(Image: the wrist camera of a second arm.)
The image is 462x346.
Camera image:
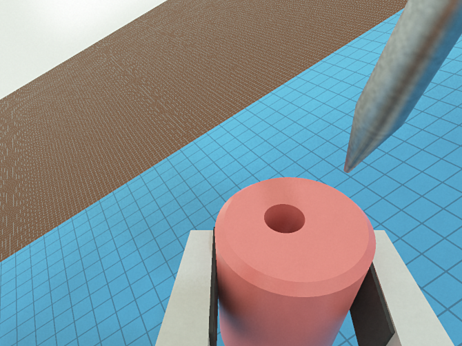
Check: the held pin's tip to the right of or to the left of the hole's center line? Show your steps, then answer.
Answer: Tip at (346,170), hole at (284,218)
Gap along the axis ≈ 17.7 mm
Pushed straight in, it lands at (320,259)
Its miss has a component of 43.6 px to the right
Scale that way ≈ 6.03 px/mm
Offset = 43.6 / 6.03 = 7.2 mm
So: Right
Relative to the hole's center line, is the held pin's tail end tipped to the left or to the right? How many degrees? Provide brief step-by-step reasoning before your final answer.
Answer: Tip at (346,170)
10 mm back along its center line: (389,96)
If it were straight, that would be at (369,92)
The difference has a component of 20.1 px to the right
At about 10.2 px/mm, that's 20.1 / 10.2 = 2.0 mm
Its tail end leans asin(2.0 / 10) = 12° that way, so its tip points to the left
So: 12° right
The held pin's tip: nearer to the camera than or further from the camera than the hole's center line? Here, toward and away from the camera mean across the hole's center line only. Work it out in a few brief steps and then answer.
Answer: Tip at (346,170), hole at (284,218)
Gap along the axis ≈ 17.7 mm
Pushed straight in, it lands at (320,259)
Its miss has a component of 33.1 px nearer to the camera
Scale that way ≈ 4.37 px/mm
Offset = 33.1 / 4.37 = 7.6 mm
So: Nearer
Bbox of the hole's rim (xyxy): [264, 204, 305, 233]
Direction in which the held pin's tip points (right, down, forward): [-0.19, 0.60, 0.78]
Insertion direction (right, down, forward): [0.00, 0.64, 0.77]
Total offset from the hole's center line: 10.5 mm
